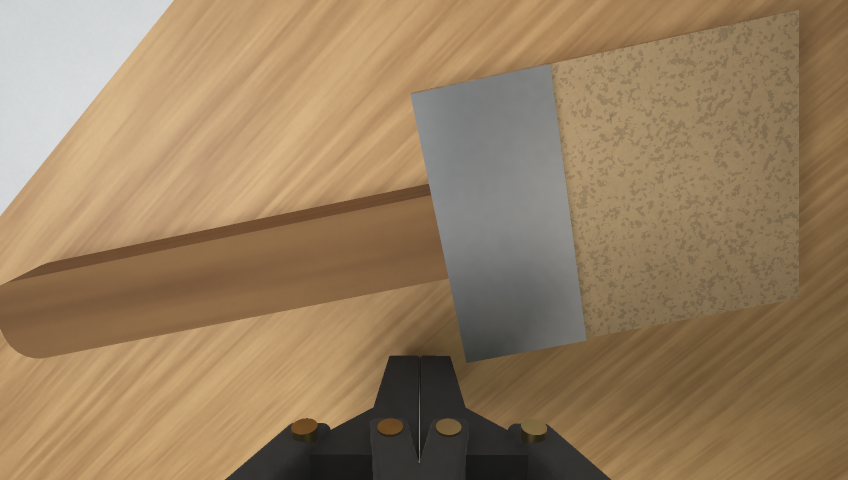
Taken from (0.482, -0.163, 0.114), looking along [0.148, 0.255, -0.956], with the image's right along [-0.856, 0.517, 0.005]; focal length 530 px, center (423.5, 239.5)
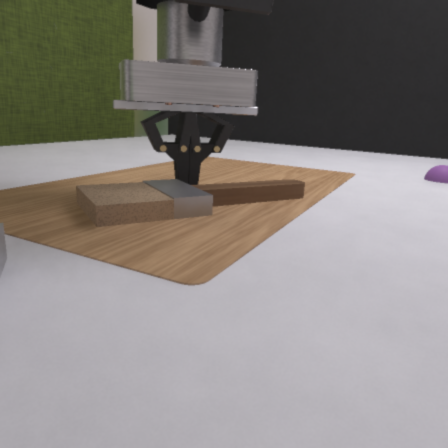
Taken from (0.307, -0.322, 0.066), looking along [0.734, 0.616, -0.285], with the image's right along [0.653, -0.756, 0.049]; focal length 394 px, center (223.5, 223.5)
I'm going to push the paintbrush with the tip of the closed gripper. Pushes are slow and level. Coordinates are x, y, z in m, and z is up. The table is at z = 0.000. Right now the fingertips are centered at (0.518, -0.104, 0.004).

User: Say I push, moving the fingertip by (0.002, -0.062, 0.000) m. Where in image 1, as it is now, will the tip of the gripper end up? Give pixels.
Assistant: (254, 166)

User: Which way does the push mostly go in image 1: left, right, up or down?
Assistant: up

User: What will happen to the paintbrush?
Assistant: It slides, and turns clockwise by about 25° (seen from above).
